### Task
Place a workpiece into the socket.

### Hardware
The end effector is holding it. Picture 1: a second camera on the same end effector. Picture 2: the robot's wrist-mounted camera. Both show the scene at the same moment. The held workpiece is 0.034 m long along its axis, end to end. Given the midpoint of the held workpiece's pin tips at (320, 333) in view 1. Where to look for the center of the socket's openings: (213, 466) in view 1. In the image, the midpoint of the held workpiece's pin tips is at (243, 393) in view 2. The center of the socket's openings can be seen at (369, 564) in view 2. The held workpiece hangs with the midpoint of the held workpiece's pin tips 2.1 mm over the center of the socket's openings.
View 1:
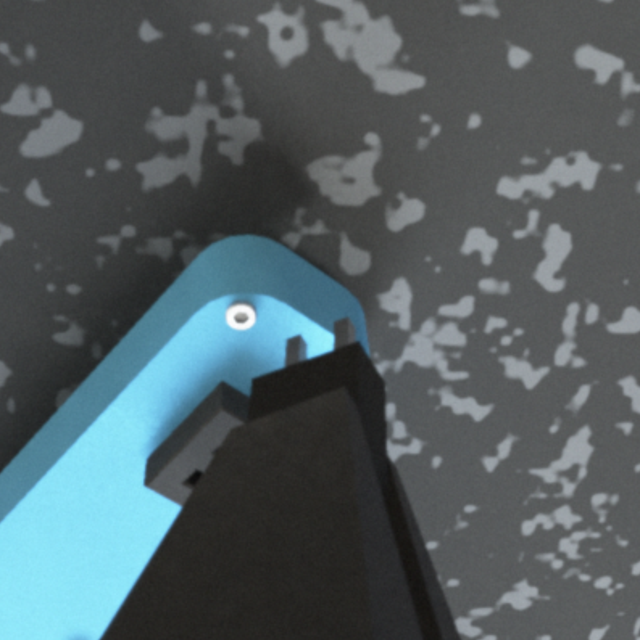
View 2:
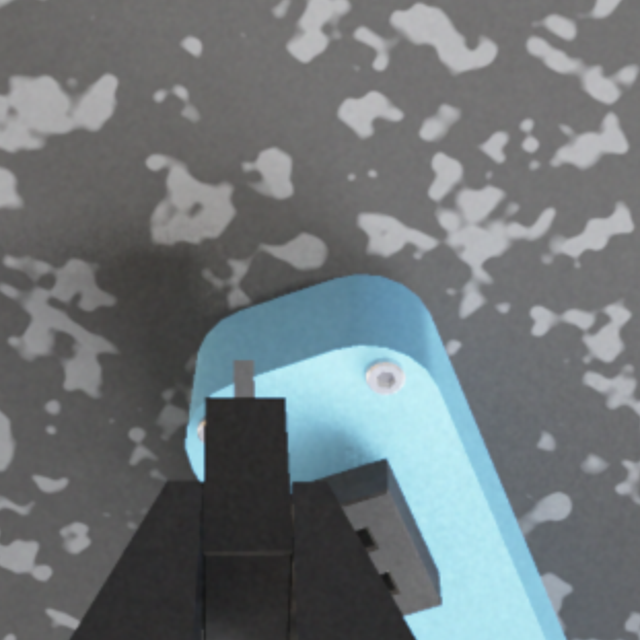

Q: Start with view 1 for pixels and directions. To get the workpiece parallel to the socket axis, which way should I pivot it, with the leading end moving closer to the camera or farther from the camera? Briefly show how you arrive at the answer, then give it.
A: If it were straight, the workpiece would be seen about 35° from end-on
It's seen about 41° from end-on
Its tail end leans 41 - 35 = 6° farther from the camera, so its leading end points closer to the camera
So: farther
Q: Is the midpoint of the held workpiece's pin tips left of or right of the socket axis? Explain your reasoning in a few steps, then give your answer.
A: Leading end at (320, 333), socket at (213, 466)
Gap along the axis ≈ 2.1 mm
Pushed straight in, it lands at (319, 325)
Its miss has a component of 108.5 px right
Scale that way ≈ 6.38 px/mm
Offset = 108.5 / 6.38 = 17.0 mm
So: right
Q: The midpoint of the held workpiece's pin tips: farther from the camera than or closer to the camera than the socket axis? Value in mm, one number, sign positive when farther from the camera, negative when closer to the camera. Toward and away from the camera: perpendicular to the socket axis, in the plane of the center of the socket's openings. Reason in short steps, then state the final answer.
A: View 1: leading end at (320, 333), socket at (213, 466)
View 2: leading end at (243, 393), socket at (369, 564)
Let g be the gap along the axis, d the offset away from view 1's camera, and s the offset to the right in view 1
s ≈ 17.0 mm
In view 1 it looks -20.0 mm out along the axis: 0.66 g + 0.75 d - 0.05 s = -20.0
In view 2 it looks -14.5 mm across the axis (right is positive): 0.85 d + 0.52 s = -14.5
Solving: g = 2.2 mm, d = -27.5 mm
So: -27.5
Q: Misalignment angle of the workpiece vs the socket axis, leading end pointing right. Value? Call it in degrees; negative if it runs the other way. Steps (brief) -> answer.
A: Leading end at (320, 333)
10 mm back along its center line: (318, 378)
If it were straight, that would be at (324, 373)
The difference has a component of 5.0 px left
At about 6.94 px/mm, that's 5.0 / 6.94 = 0.7 mm
Its tail end leans asin(0.7 / 10) = 4° that way, so its leading end points right
So: 4
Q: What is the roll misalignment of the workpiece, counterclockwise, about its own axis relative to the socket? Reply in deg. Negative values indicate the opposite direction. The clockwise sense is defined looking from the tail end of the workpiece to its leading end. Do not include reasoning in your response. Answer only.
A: -24
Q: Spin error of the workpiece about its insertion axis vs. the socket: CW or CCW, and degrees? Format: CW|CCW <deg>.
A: CW 24
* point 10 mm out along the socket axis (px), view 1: (211, 509)
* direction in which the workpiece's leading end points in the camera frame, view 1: [-0.02, -0.59, 0.80]
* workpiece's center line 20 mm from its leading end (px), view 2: (245, 513)
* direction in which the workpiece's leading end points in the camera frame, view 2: [-0.06, -0.59, 0.81]
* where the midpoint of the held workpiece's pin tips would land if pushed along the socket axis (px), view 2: (244, 383)
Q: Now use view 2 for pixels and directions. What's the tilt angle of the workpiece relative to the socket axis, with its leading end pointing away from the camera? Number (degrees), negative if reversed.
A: -7
